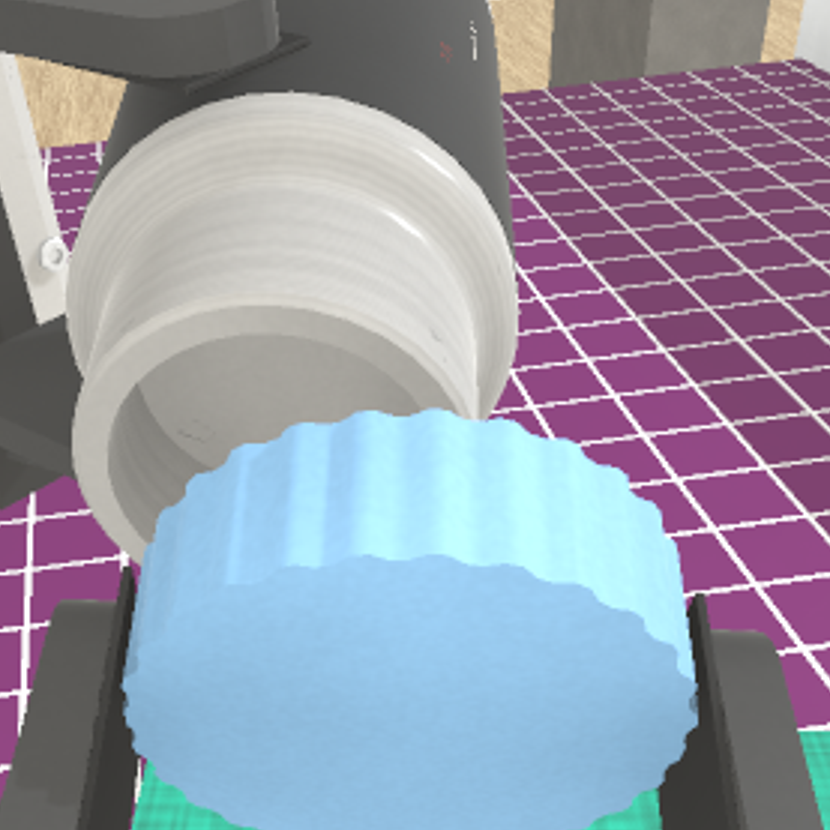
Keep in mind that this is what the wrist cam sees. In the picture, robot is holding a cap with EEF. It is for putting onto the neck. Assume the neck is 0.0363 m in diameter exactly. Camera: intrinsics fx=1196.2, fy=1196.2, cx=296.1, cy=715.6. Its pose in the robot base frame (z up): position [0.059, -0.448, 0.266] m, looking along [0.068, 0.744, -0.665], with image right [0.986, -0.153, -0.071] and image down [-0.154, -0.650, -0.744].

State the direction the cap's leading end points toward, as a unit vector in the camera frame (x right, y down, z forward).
[0.06, -0.85, 0.53]

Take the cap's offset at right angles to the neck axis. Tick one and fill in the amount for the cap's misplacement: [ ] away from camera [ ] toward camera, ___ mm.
Toward camera, 1 mm

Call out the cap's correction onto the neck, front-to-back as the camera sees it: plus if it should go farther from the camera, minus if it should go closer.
+1 mm

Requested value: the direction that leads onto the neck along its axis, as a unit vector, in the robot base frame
[0.23, 0.96, 0.17]

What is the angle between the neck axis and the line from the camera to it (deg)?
41°

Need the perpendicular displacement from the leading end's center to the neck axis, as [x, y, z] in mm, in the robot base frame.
[-11.4, 2.6, 0.6]

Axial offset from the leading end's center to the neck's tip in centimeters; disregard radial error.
1.5 cm

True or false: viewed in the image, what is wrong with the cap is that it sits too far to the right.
True

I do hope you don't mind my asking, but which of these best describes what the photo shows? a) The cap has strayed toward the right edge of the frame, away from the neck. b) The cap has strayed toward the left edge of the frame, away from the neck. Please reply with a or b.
a

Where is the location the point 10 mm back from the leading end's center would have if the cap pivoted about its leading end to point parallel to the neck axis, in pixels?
(403, 702)

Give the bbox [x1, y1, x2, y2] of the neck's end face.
[78, 306, 471, 613]

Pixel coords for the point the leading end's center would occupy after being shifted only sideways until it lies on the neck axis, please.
(260, 602)

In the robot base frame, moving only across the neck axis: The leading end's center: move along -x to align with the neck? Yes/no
yes

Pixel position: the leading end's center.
(405, 605)

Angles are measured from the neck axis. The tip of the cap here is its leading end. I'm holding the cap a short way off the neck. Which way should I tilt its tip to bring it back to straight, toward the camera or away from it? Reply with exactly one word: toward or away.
away

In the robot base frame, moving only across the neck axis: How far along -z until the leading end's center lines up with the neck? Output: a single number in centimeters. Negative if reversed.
-0.1

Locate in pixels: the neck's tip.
(274, 479)

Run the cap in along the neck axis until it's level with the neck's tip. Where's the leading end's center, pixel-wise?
(406, 481)
